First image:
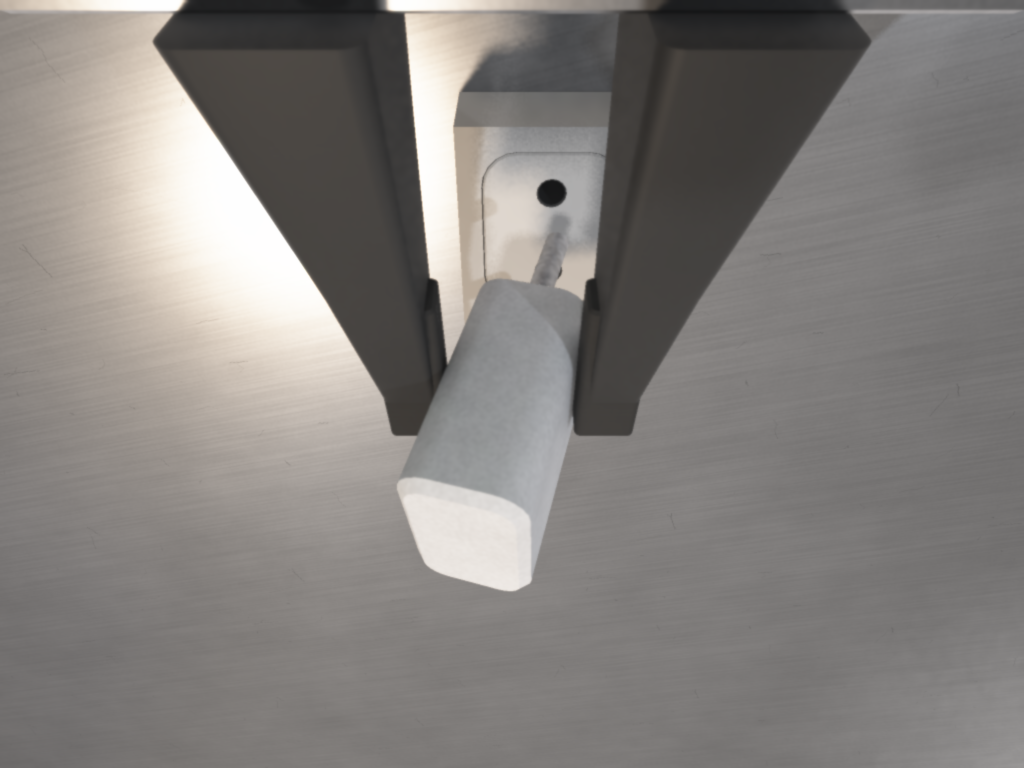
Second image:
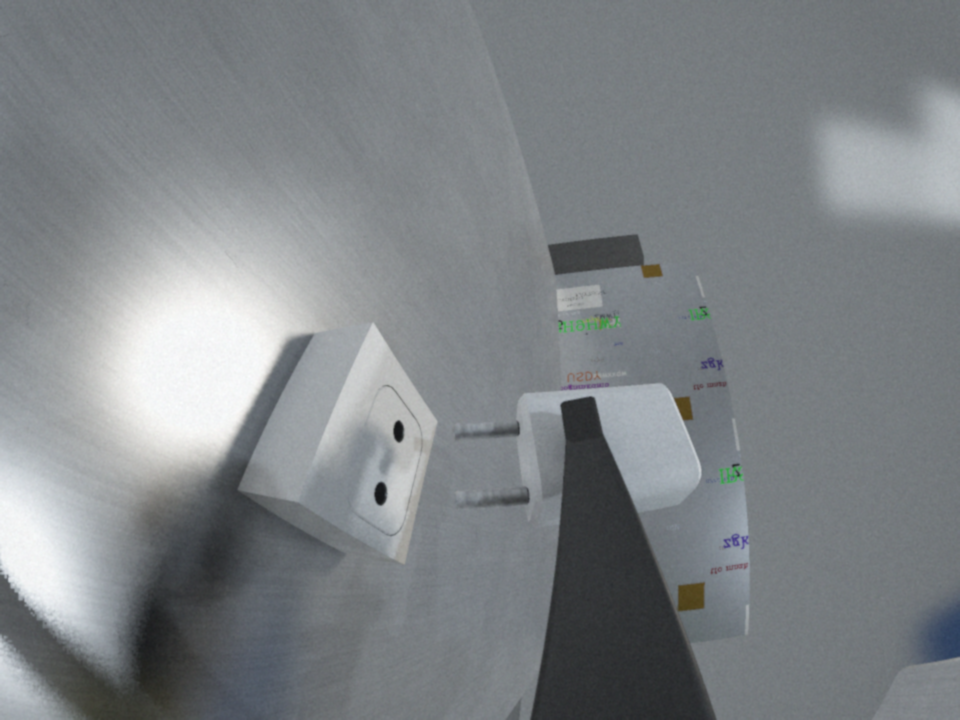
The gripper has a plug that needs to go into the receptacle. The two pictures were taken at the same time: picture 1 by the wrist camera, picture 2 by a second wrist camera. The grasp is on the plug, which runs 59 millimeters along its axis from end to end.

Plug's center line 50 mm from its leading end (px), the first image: (482, 496)
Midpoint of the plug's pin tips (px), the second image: (453, 464)
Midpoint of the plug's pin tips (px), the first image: (556, 276)
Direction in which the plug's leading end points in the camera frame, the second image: [-1.00, 0.06, -0.04]
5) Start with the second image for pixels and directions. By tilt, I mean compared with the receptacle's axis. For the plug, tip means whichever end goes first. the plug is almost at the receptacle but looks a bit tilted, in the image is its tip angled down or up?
its tip is angled down.
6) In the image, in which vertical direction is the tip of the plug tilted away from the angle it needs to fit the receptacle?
Down
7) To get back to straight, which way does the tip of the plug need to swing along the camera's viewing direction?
Away from the camera
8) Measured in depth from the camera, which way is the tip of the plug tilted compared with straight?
Toward the camera
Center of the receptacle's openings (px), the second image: (390, 461)
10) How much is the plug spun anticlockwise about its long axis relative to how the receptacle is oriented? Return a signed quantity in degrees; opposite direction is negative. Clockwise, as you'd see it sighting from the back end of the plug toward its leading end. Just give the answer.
0
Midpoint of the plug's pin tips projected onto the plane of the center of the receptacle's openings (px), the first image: (552, 230)
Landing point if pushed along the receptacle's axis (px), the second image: (388, 463)
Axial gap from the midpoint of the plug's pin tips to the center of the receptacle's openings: 18.8 mm
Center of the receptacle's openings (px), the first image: (549, 233)
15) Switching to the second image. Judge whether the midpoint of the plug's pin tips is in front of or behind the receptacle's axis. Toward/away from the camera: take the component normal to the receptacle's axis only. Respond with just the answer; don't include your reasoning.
In front
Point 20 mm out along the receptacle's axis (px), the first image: (554, 283)
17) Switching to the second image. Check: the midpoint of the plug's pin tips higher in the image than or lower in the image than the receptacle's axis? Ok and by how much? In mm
Lower, 0.6 mm
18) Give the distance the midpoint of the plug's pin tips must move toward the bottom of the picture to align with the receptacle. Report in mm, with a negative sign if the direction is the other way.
-0.6
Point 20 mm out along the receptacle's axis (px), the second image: (459, 462)
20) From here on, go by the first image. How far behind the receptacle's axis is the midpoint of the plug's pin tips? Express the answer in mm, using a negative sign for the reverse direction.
-0.8
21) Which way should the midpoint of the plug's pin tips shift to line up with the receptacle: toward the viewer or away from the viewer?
Away
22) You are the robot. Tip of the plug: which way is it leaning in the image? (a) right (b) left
a
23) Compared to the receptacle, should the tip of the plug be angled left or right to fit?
Left.
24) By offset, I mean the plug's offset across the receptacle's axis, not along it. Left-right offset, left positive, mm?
-0.6 mm
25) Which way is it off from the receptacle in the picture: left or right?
Right
